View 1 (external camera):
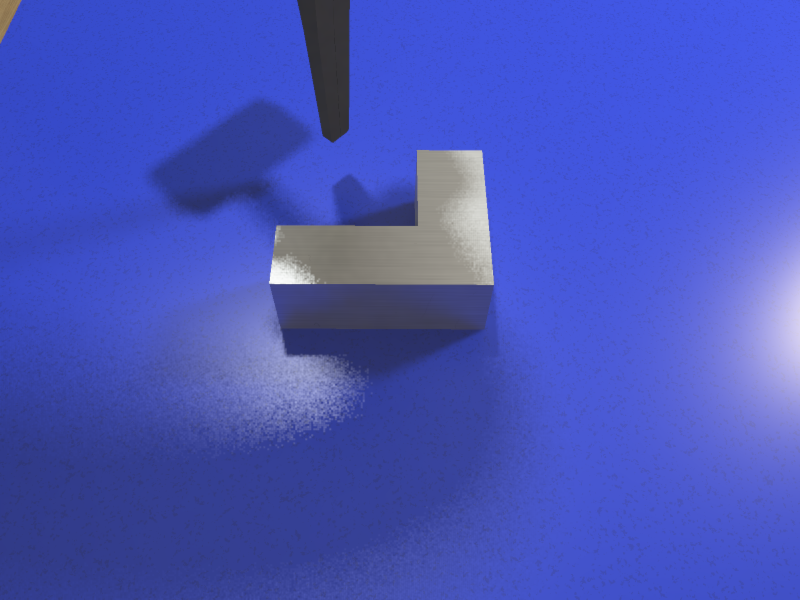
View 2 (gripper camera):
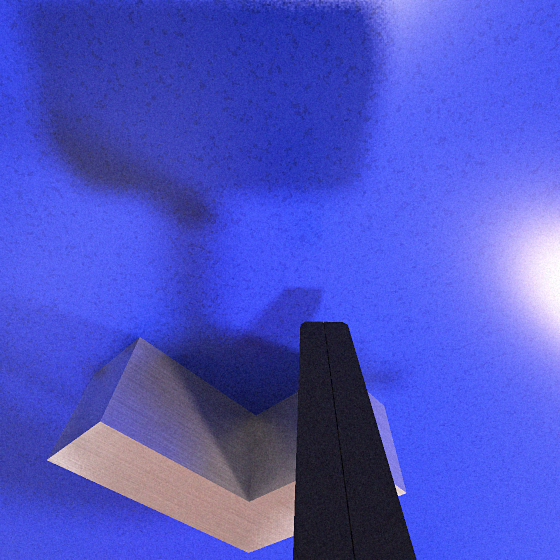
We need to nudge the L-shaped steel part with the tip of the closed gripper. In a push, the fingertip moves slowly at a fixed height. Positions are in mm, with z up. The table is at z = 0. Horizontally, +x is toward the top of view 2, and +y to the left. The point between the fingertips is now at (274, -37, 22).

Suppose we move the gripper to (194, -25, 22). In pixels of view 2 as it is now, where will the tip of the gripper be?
(274, 500)

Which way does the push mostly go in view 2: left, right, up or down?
down

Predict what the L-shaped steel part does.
It slides, and turns clockwise by about 35° (seen from above).
